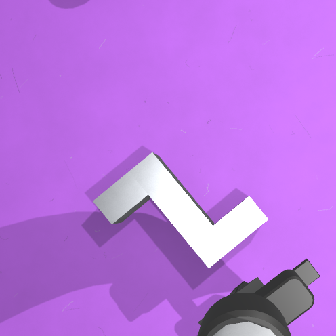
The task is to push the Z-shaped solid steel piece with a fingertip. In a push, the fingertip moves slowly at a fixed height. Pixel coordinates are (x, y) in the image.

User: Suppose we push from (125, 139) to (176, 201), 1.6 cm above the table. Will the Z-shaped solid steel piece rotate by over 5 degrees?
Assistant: No
